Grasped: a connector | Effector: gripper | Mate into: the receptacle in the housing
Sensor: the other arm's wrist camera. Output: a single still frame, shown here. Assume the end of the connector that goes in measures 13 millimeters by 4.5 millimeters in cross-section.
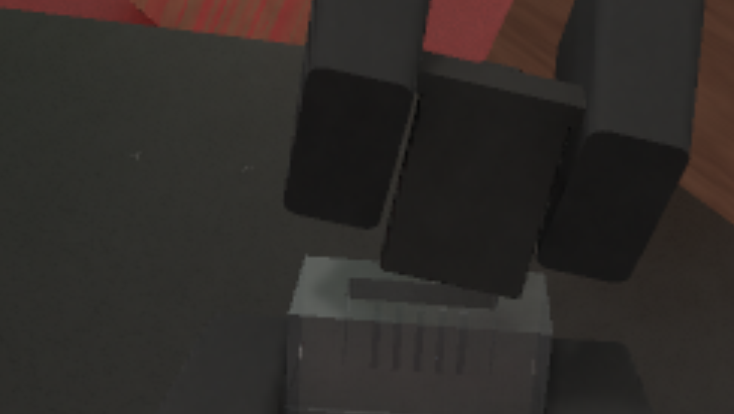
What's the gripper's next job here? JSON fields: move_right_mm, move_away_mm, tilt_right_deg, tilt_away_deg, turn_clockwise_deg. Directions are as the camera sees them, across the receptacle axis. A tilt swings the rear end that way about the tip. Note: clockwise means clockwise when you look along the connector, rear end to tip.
{"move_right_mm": -2.3, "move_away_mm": 0.7, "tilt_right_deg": -9, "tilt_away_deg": 8, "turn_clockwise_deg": 1}

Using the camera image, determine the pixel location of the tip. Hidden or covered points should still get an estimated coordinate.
(450, 274)

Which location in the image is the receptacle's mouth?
(422, 293)

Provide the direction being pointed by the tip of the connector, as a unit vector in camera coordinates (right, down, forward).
[-0.22, 0.87, 0.43]

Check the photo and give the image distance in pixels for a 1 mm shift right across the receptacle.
10.9

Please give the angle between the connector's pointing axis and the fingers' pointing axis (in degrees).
65.0 degrees

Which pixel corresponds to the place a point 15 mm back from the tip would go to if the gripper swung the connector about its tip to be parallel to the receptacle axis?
(463, 114)

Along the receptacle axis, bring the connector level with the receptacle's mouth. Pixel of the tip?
(448, 298)

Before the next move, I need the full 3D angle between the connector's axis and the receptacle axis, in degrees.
11.9 degrees
